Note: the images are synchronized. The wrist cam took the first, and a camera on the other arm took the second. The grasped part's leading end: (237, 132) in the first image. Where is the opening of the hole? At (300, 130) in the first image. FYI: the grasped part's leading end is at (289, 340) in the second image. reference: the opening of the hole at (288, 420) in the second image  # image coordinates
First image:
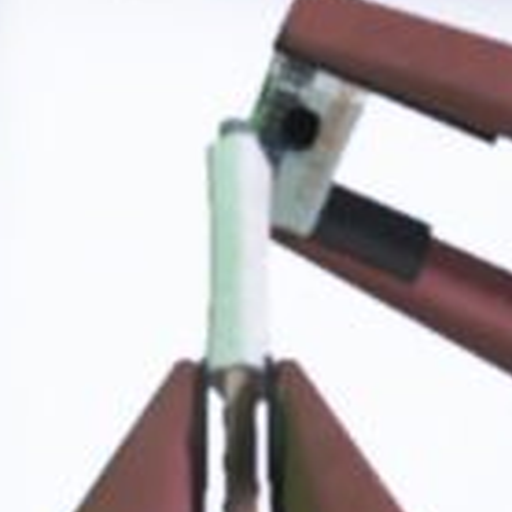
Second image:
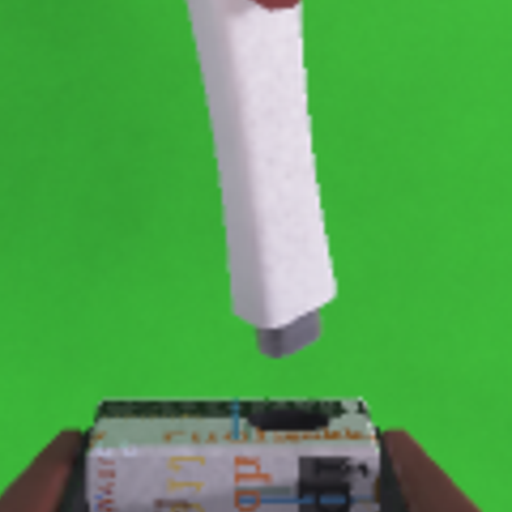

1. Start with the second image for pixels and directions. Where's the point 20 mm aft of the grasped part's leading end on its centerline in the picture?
(267, 178)

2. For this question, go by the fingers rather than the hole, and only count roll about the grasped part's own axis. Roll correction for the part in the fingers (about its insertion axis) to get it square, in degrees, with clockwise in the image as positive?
21°

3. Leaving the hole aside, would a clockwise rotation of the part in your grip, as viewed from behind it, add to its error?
No

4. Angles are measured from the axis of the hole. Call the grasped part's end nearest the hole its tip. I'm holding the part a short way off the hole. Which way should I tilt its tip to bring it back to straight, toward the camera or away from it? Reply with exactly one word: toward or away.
toward

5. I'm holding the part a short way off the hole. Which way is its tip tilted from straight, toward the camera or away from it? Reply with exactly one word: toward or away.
away

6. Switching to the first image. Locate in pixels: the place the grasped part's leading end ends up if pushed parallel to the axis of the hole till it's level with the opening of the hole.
(244, 108)

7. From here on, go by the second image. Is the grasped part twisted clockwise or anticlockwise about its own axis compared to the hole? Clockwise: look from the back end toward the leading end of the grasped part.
anticlockwise

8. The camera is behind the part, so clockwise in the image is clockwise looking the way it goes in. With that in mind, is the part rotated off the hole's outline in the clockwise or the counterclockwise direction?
It's rotated off in the counterclockwise direction.

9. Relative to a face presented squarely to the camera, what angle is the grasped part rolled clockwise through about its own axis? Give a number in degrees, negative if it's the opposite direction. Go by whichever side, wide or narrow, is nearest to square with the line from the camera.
-35

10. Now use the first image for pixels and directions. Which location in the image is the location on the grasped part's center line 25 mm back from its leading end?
(239, 272)

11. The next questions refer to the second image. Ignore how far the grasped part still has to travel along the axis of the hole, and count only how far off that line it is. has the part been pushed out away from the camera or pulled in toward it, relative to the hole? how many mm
pushed out away from the camera, 9.0 mm

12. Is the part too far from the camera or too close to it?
Too far from the camera, by 9.0 mm.

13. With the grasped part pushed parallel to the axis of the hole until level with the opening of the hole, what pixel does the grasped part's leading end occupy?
(289, 391)

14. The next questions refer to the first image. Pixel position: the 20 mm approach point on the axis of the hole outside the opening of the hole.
(279, 216)

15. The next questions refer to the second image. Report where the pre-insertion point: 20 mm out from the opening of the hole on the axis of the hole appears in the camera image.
(290, 238)

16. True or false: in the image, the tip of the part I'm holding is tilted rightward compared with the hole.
True
